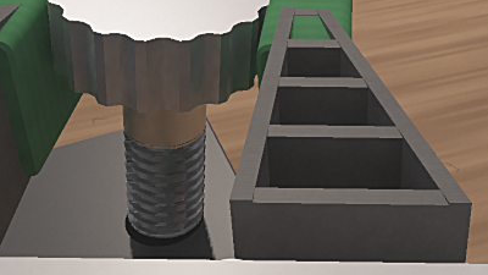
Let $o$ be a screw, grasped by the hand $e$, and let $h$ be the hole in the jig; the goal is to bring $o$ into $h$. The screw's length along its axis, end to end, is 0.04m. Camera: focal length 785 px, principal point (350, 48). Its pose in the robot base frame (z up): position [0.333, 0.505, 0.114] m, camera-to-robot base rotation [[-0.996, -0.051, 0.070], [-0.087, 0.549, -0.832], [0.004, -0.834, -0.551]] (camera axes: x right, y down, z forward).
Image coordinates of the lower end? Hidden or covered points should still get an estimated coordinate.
(166, 212)

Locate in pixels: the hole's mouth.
(164, 217)

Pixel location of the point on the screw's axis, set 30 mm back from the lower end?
(164, 50)

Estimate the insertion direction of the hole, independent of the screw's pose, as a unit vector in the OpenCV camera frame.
[0.00, 0.83, 0.55]

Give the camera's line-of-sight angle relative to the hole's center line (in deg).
45.9°

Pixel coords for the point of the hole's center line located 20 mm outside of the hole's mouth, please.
(147, 117)

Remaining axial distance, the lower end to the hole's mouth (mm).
1.8 mm

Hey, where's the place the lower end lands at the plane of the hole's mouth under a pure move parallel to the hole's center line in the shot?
(167, 220)

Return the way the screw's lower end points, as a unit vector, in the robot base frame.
[0.11, 0.04, -0.99]

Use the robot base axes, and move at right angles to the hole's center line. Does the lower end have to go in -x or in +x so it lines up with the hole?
+x

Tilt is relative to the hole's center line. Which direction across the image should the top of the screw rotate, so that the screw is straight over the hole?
Left

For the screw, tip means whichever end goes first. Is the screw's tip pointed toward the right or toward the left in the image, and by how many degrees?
Toward the left, 6.6°

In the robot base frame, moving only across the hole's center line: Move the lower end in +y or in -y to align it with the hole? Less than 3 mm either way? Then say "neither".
neither

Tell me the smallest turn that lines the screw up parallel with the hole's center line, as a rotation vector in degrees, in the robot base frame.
[-2, 6, 0]

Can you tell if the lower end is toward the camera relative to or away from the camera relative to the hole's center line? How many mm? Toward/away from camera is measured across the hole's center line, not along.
toward, 0.9 mm

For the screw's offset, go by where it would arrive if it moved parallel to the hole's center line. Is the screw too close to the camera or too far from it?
Too close
